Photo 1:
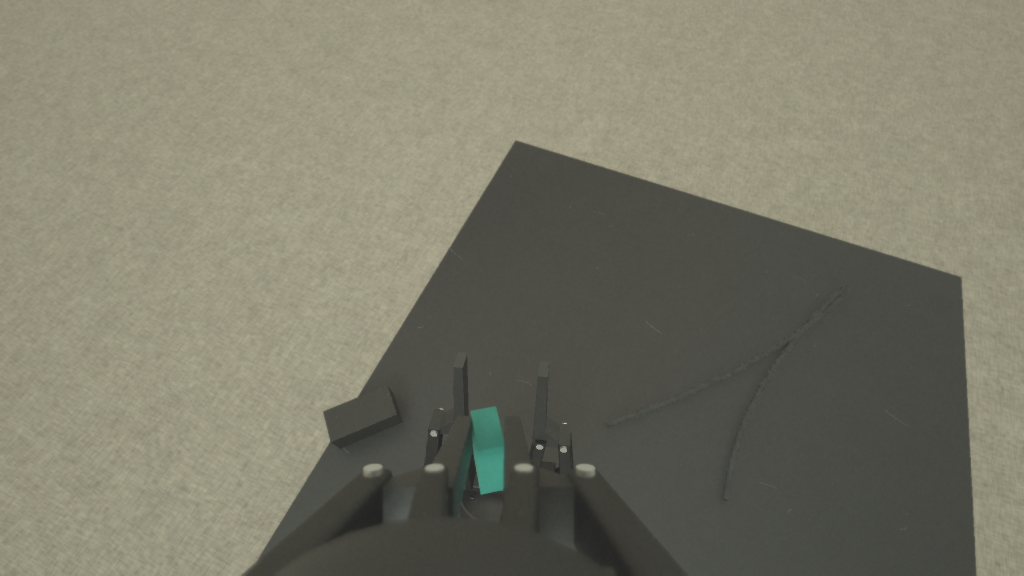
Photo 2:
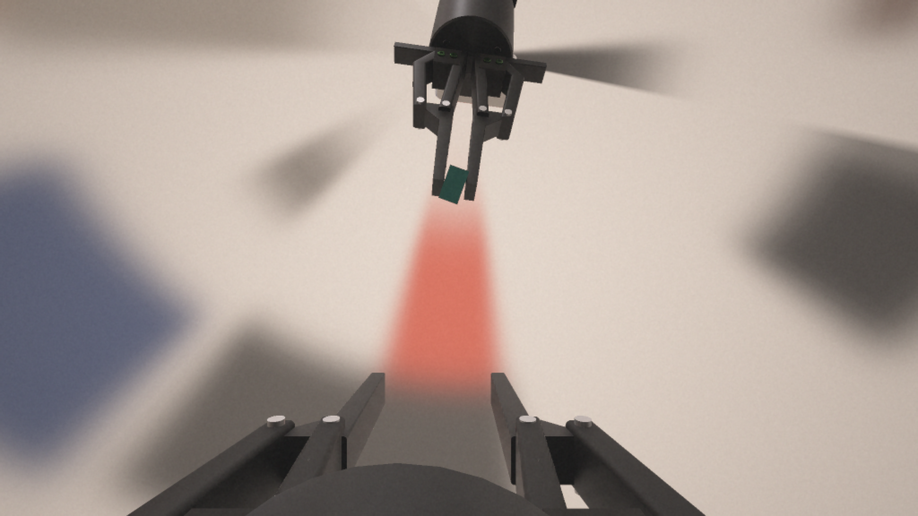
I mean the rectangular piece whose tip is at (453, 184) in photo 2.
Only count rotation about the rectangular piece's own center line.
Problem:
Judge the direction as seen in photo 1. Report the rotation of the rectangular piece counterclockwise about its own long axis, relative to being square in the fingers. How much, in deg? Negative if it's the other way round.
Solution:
12
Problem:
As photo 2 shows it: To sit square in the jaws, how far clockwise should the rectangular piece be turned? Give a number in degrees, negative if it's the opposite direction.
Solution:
-12
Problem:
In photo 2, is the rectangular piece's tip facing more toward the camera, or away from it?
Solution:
toward
